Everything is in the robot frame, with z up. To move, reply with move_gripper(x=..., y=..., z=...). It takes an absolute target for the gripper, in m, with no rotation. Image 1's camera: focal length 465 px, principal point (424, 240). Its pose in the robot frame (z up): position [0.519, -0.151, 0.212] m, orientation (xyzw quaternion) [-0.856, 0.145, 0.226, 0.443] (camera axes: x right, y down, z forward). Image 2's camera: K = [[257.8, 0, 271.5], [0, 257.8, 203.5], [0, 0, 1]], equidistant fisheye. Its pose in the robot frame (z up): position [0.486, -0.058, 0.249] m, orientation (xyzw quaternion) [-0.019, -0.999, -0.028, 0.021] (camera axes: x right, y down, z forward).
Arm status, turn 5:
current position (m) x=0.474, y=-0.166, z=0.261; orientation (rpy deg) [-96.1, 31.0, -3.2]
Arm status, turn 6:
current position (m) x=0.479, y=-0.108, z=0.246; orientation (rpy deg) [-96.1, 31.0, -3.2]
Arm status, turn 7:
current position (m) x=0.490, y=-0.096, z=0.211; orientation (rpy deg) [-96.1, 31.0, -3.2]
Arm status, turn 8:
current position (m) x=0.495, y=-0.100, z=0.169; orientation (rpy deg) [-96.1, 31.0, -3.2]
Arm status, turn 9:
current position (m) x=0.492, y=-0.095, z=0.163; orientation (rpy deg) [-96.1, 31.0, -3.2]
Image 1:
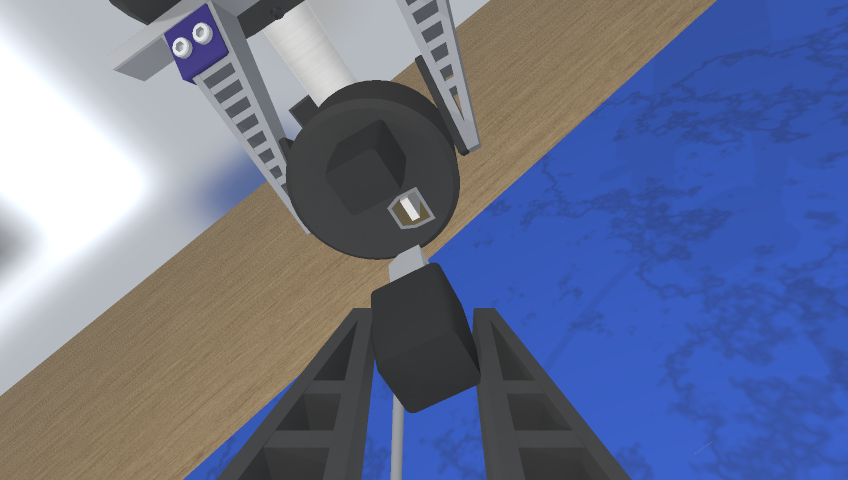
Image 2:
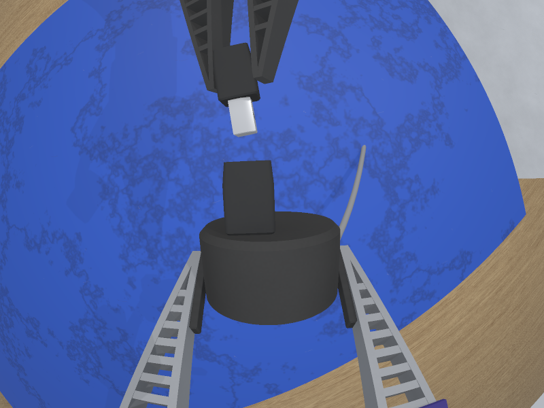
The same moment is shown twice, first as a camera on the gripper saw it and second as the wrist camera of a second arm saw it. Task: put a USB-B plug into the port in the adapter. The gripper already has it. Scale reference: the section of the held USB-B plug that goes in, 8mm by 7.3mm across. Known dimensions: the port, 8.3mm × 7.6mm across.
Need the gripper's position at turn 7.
x=0.490, y=-0.096, z=0.211
